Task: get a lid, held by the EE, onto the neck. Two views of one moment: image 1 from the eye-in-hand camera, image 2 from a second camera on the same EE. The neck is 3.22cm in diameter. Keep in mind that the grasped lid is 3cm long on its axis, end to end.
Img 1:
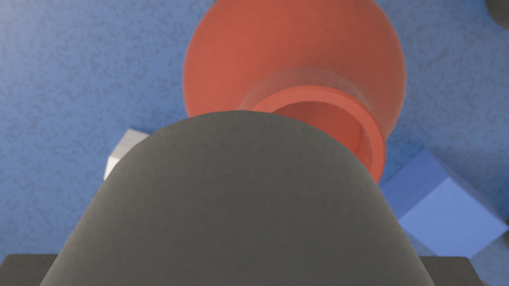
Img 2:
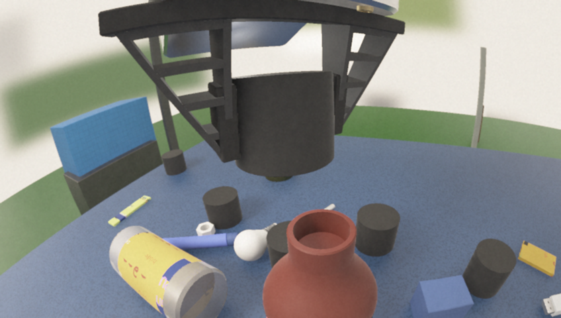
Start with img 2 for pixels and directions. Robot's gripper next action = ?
Swing the lid's back end 3 degrees toward the camera, pivoting on its leading end. Move the lid 13.8 mm right and 1.5 mm away from the camera. Then guide it straight on.
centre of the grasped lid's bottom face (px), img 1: [240, 250]
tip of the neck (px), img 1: [308, 161]
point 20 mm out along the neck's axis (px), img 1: [319, 215]
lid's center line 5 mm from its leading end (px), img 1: [240, 276]
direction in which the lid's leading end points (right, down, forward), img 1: [-0.02, -0.38, 0.92]
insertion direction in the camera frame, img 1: [0.02, -0.41, 0.91]
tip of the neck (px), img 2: [321, 228]
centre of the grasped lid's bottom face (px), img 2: [284, 155]
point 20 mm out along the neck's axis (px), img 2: [321, 191]
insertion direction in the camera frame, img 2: [0.09, 0.91, 0.40]
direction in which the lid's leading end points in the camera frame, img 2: [0.07, 0.93, 0.36]
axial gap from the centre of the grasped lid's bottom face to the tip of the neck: 37.7 mm
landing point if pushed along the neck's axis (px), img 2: [291, 232]
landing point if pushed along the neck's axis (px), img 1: [248, 131]
